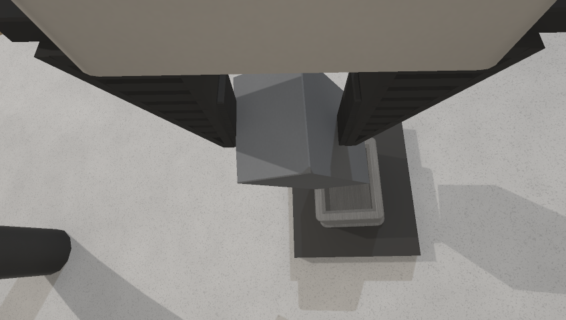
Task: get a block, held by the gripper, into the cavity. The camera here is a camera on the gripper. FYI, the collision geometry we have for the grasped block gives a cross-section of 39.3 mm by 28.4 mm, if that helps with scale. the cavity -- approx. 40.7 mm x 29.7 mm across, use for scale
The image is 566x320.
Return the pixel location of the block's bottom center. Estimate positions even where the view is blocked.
(338, 148)
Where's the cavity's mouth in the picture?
(346, 178)
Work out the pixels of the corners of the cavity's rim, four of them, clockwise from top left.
(321, 151), (366, 146), (372, 208), (325, 210)
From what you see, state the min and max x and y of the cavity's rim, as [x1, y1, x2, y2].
[321, 146, 372, 210]
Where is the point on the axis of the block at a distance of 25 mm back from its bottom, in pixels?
(317, 140)
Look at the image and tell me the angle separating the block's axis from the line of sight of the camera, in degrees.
23
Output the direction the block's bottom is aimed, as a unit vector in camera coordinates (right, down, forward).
[0.51, 0.12, 0.85]
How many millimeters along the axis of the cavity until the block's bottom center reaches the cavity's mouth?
Hard to tell from nearly end-on: probably 41 to 62 mm. A look from the side would settle it.
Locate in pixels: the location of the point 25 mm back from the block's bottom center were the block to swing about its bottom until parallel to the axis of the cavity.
(333, 131)
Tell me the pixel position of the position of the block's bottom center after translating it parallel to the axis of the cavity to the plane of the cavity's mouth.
(344, 170)
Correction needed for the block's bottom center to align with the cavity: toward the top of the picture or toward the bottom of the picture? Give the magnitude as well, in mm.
5.7 mm down
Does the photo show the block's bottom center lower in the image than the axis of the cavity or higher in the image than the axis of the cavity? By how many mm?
5.7 mm higher
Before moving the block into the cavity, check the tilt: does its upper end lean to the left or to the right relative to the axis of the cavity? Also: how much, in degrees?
17° left
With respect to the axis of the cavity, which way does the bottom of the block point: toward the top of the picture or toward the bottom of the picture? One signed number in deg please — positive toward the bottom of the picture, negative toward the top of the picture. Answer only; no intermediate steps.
-7
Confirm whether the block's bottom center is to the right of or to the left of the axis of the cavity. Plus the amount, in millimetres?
0.9 mm left
